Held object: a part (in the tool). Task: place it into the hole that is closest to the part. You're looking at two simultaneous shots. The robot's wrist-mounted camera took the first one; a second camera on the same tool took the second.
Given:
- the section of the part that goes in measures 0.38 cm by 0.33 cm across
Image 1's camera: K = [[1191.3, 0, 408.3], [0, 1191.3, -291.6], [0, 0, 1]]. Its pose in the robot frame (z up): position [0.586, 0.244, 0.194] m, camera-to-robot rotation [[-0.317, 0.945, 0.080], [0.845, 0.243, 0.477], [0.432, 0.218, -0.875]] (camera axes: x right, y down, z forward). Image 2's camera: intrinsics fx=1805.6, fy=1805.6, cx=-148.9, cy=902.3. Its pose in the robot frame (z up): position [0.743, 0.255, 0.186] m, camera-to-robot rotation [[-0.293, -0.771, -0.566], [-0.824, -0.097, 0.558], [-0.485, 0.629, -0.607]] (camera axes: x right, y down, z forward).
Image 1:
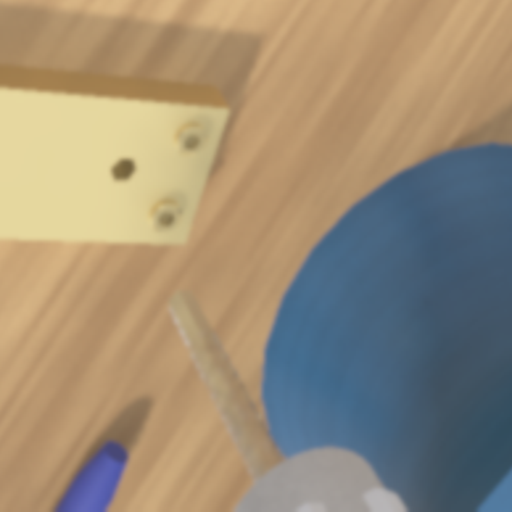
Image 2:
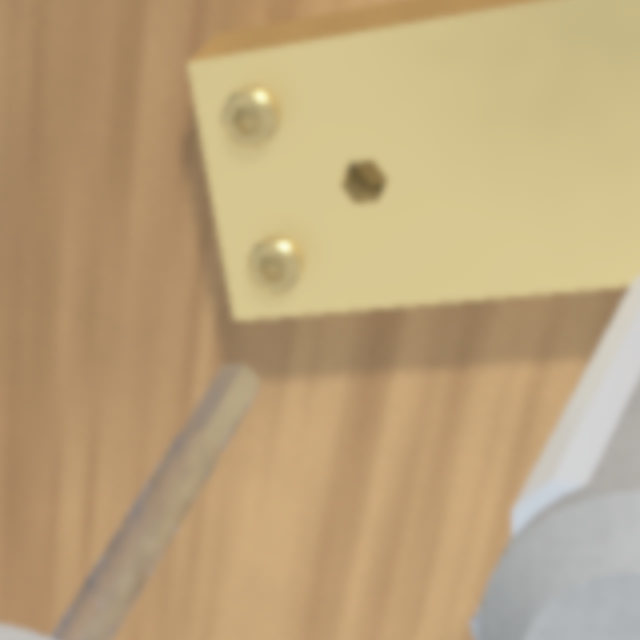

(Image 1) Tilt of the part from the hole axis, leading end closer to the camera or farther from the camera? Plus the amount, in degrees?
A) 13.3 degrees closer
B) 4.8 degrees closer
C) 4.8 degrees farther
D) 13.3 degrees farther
C
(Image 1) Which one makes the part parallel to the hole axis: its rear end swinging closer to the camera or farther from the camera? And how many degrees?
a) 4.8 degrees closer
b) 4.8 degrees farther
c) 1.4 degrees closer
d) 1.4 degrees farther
b
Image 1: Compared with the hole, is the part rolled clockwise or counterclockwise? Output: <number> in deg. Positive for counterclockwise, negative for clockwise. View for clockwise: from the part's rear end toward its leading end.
-0.1
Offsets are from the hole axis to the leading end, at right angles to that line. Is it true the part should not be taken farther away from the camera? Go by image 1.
No
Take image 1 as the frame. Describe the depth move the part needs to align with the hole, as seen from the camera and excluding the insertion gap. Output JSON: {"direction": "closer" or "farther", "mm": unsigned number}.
{"direction": "farther", "mm": 2}
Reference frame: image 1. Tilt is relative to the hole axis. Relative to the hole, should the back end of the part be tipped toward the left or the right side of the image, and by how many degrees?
Toward the left side, 3.2 degrees
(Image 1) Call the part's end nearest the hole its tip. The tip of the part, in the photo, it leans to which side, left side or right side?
left
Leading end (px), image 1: [180, 300]
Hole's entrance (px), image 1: [123, 169]
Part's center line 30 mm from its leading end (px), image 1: [257, 448]
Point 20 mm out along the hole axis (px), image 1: [153, 245]
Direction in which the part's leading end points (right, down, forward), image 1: [-0.46, -0.12, 0.88]
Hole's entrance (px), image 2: [364, 182]
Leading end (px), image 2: [238, 381]
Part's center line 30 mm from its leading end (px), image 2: [97, 612]
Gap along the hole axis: 36 mm
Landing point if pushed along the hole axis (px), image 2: [376, 205]
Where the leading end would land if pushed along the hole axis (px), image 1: [122, 156]
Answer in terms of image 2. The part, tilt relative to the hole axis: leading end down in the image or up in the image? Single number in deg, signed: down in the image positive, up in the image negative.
-5.4
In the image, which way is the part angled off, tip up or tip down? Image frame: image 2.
Tip up
